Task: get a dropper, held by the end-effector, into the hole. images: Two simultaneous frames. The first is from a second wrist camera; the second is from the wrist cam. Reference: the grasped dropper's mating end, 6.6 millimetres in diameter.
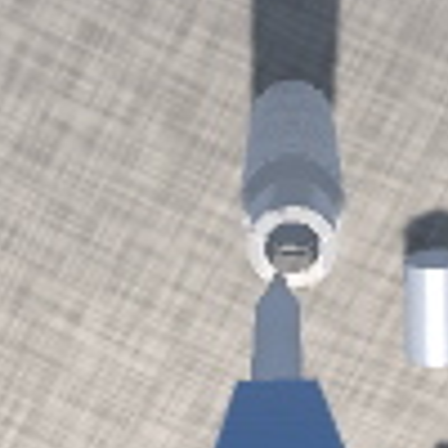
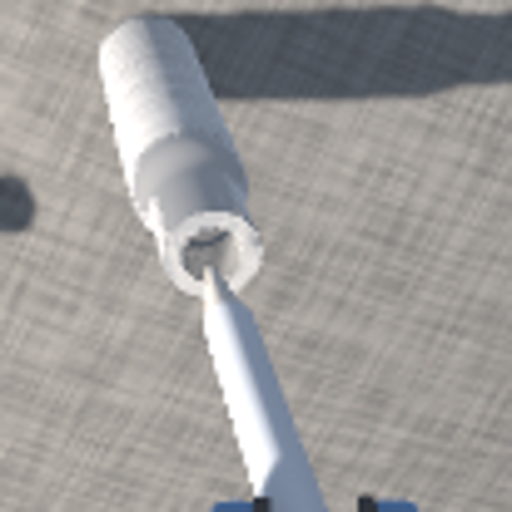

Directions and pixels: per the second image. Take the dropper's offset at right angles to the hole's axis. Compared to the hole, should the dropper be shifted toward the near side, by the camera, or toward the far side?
Toward the far side, 2.9 mm.
